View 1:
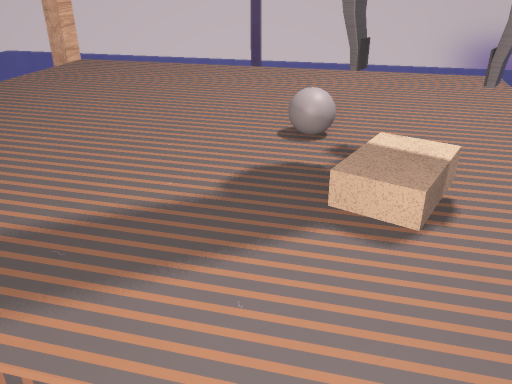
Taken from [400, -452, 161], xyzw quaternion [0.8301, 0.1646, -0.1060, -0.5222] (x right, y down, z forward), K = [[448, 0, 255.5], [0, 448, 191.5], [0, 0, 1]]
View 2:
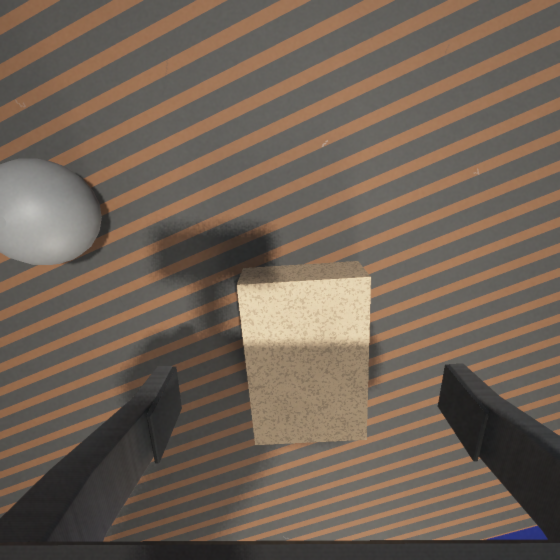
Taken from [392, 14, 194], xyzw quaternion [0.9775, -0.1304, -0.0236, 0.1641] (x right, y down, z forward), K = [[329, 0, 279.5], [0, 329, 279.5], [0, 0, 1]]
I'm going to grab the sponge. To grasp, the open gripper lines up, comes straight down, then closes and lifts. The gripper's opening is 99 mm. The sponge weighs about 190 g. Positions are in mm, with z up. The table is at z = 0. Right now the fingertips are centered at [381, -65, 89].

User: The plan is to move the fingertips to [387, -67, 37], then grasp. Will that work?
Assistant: No

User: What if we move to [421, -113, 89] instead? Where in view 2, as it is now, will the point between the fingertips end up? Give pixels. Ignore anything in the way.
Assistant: [430, 459]

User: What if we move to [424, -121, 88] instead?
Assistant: [438, 469]

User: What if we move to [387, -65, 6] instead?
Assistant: [306, 299]

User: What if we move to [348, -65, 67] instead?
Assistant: [233, 372]
